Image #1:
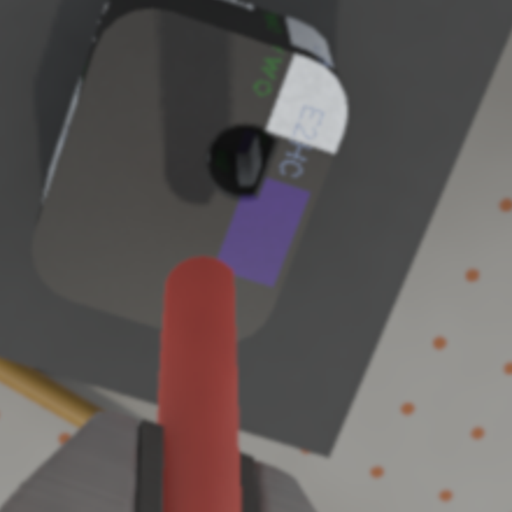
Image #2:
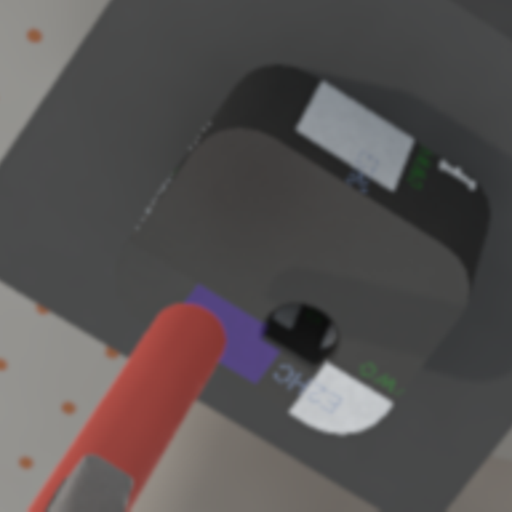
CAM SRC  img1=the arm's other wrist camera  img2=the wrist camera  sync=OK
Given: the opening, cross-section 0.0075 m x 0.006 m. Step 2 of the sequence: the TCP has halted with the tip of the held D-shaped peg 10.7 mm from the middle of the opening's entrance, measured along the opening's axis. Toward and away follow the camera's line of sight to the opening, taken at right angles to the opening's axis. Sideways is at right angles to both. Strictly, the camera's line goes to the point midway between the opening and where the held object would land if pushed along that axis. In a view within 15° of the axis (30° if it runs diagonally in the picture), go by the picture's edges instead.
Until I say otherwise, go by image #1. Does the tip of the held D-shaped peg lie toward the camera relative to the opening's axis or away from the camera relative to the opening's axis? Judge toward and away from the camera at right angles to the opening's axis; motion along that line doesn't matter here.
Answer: away
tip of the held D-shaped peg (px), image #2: (189, 336)

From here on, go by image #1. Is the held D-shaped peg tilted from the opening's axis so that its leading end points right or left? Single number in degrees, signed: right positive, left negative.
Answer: 1
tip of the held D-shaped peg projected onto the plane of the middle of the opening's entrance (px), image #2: (220, 278)
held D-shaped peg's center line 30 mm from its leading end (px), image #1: (200, 448)
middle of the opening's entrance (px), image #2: (299, 337)
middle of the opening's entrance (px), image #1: (245, 162)
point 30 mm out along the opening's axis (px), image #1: (256, 274)
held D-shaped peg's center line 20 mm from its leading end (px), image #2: (113, 456)

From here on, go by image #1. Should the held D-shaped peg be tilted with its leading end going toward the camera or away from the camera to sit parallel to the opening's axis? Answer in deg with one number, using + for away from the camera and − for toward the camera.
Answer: 2

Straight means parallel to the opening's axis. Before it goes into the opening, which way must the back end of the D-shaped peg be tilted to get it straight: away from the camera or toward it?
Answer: The back end must be tilted 2° toward the camera.
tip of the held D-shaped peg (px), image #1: (202, 289)

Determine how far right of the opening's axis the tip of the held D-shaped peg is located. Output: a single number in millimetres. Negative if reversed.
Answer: -4.9

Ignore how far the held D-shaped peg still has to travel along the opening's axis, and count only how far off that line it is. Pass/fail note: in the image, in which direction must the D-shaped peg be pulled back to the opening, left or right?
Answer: Right
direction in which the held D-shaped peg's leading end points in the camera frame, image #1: [0.00, -0.43, 0.90]
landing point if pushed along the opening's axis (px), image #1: (201, 249)
